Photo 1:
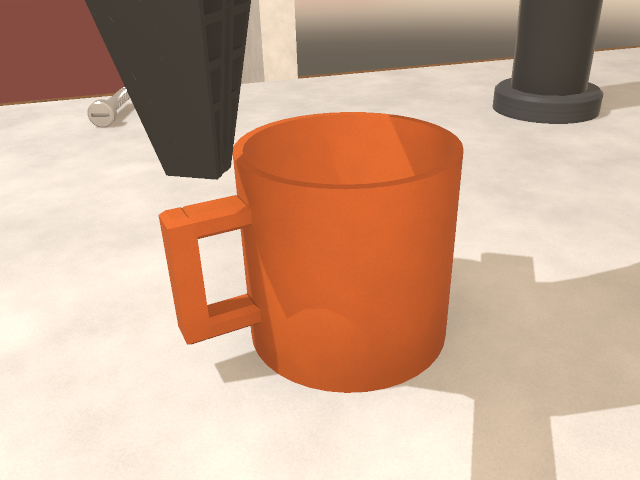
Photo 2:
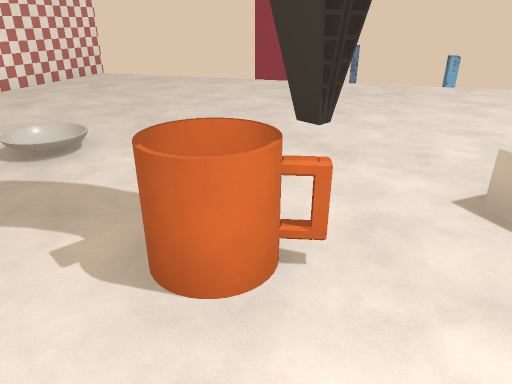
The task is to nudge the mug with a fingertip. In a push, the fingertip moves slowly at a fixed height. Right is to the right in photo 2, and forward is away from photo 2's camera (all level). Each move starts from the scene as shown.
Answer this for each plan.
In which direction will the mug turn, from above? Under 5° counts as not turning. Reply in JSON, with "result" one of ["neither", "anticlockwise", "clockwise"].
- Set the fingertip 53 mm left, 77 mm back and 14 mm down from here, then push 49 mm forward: {"result": "neither"}
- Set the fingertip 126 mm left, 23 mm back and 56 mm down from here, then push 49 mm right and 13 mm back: {"result": "anticlockwise"}
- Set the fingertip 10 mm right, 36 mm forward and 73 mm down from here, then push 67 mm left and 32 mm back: {"result": "anticlockwise"}
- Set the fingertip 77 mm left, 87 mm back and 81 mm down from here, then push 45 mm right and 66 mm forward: {"result": "anticlockwise"}
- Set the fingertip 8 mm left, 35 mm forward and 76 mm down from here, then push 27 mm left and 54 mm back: {"result": "clockwise"}
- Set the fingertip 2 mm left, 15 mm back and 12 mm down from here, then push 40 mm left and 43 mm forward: {"result": "anticlockwise"}
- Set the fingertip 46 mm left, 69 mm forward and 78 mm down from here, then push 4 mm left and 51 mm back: {"result": "neither"}
